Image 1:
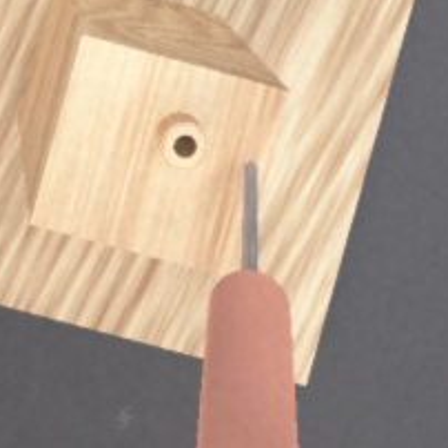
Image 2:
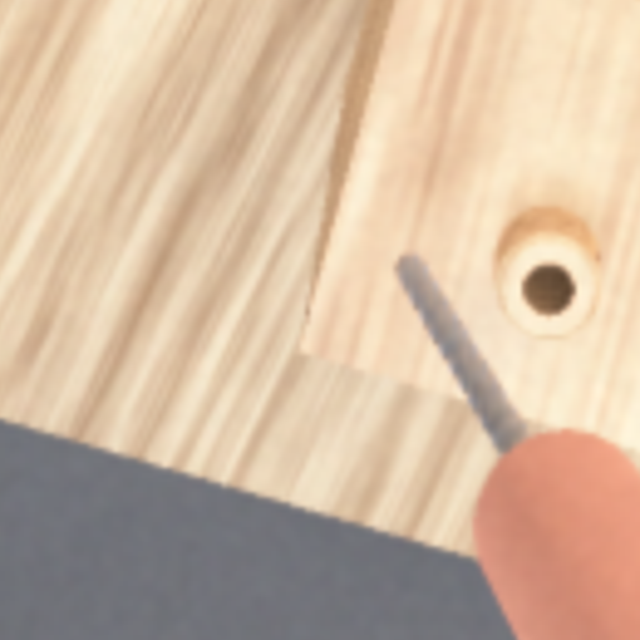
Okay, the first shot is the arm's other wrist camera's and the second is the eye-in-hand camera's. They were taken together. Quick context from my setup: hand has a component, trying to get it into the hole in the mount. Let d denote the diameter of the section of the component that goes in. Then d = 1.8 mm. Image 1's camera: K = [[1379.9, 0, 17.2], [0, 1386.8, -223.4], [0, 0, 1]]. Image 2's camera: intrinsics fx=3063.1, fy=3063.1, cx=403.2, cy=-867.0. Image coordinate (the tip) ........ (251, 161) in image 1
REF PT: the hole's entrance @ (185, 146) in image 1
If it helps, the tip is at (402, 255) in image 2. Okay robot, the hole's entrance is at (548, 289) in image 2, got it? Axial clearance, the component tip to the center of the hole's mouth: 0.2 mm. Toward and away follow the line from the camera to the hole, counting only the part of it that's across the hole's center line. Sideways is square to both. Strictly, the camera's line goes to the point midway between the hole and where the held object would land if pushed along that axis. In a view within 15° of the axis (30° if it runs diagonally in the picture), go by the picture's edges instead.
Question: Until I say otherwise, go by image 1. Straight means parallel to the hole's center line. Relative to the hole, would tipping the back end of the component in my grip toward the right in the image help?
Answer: Yes
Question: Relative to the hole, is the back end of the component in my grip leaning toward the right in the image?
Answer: No
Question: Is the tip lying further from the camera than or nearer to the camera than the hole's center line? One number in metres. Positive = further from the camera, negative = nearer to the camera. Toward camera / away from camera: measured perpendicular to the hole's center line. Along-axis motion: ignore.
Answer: 0.006
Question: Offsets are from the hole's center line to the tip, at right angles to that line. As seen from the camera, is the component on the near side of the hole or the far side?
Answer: far
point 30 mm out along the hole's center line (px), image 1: (228, 228)
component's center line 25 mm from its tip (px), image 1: (250, 241)
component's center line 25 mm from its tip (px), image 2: (488, 400)
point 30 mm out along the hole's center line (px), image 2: (558, 516)
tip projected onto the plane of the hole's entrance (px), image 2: (402, 254)
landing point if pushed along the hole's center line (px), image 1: (250, 160)
